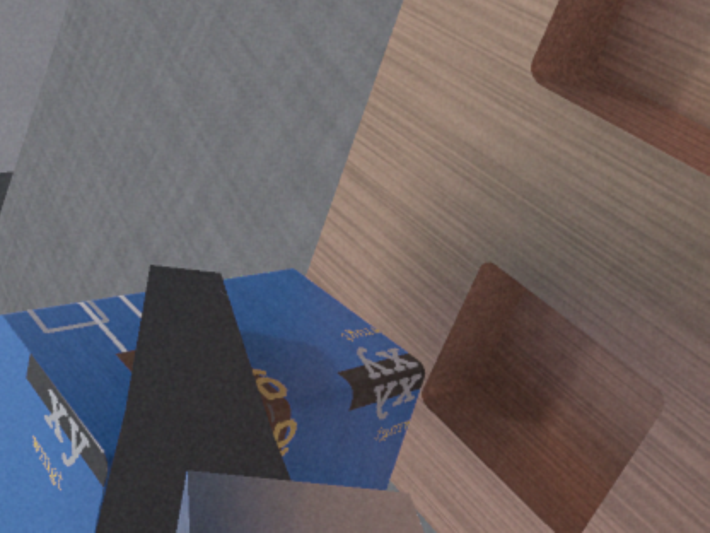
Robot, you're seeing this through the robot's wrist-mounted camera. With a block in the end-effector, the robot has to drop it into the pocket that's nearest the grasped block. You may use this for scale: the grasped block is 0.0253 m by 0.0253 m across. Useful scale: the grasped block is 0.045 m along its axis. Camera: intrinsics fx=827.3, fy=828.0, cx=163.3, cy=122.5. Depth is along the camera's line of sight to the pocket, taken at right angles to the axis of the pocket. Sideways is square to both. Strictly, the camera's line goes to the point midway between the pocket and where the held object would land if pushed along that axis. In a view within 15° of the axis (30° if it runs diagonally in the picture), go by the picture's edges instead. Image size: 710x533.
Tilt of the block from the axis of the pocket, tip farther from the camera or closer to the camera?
Farther

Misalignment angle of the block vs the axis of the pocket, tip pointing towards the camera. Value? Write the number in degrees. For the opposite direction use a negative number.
-4

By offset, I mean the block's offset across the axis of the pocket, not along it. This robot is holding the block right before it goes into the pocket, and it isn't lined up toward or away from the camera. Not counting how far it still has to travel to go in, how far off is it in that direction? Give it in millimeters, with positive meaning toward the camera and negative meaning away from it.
-16 mm
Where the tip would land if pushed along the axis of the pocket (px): (411, 362)
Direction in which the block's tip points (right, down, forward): [0.82, -0.01, 0.58]
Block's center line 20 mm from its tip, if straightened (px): (210, 435)
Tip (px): (328, 392)

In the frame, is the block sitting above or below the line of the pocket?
Above

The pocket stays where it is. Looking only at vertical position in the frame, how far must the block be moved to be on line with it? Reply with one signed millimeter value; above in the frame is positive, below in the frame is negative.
-10 mm
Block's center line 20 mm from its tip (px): (213, 425)

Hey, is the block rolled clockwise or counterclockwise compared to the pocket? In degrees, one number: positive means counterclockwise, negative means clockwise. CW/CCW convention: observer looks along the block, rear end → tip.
8

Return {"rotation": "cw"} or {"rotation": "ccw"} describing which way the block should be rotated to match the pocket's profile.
{"rotation": "cw"}

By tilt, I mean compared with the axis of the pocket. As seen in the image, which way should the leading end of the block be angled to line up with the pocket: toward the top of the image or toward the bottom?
top
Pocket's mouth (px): (526, 398)
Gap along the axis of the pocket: 17 mm
